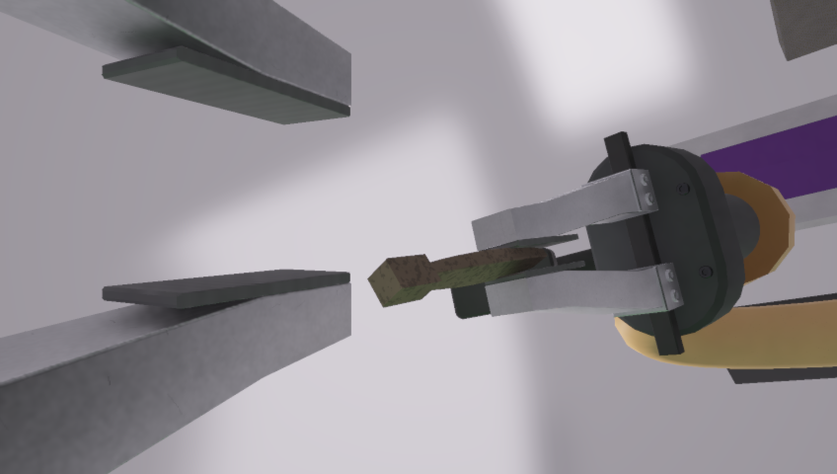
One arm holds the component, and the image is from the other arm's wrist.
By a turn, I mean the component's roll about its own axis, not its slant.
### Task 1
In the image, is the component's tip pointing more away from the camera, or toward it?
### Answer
toward
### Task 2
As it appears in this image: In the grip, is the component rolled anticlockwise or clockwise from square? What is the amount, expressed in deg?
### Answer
24° anticlockwise
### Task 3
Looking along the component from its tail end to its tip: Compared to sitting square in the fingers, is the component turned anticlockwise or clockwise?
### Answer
clockwise
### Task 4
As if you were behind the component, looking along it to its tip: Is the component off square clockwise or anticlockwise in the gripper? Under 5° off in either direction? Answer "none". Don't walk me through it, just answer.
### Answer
clockwise
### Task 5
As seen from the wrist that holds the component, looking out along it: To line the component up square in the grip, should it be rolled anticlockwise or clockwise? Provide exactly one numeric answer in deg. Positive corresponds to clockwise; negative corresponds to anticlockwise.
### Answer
-24
